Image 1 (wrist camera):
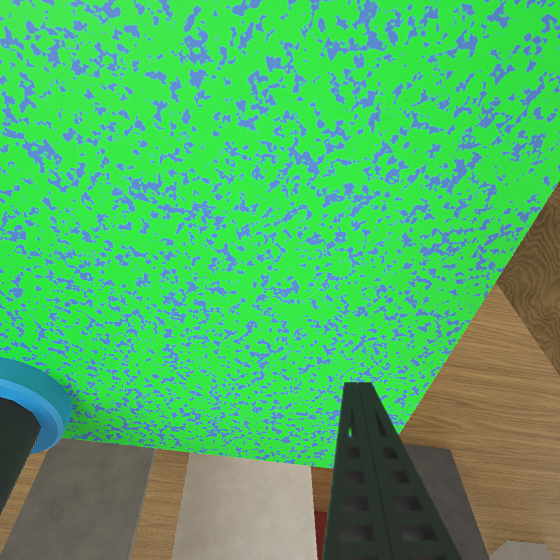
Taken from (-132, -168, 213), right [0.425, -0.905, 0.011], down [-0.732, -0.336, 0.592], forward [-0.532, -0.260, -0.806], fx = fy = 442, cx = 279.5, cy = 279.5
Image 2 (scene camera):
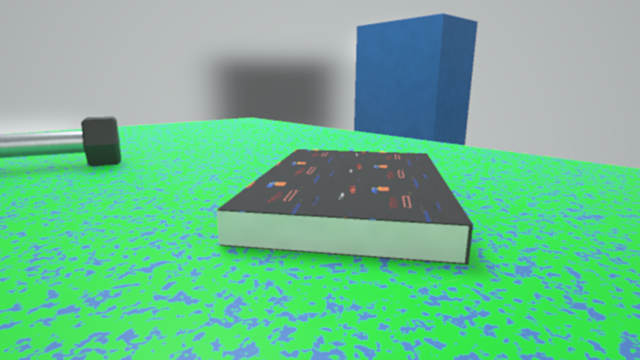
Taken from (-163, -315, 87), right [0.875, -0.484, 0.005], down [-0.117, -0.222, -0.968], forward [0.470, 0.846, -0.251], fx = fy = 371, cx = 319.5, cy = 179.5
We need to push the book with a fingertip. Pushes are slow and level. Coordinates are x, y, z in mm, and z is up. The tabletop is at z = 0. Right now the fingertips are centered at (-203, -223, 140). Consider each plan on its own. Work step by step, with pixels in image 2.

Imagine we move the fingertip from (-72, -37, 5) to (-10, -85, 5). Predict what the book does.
Center of mass: (352, 186)
Path: (250, 188) to (347, 193)
The line of the push goes through the center of mass.
That leaves almost no lever to turn it.
Answer: It slides along with almost no turn.

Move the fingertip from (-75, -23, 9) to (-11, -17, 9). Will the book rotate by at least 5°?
Center of mass: (352, 186)
Path: (242, 180) to (307, 170)
Looking along the push, its line passes 71 mm left of the center of mass.
Pushing on the left turns it clockwise.
Answer: Yes.

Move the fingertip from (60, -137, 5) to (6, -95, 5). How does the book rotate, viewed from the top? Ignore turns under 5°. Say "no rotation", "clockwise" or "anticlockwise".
Center of mass: (352, 186)
Path: (465, 198) to (372, 193)
Looking along the push, its line passes 3 mm right of the center of mass.
That leaves almost no lever to turn it.
Answer: no rotation

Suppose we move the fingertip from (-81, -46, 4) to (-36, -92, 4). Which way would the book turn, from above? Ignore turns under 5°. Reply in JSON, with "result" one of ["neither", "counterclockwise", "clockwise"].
Center of mass: (352, 186)
Path: (243, 193) to (323, 201)
Looking along the push, its line passes 23 mm right of the center of mass.
Pushing on the right turns it counterclockwise.
Answer: {"result": "counterclockwise"}

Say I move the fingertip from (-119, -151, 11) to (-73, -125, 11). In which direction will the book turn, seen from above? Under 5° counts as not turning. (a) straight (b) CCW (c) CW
Center of mass: (352, 186)
Path: (233, 246) to (296, 214)
The line of the push goes through the center of mass.
That leaves almost no lever to turn it.
Answer: a
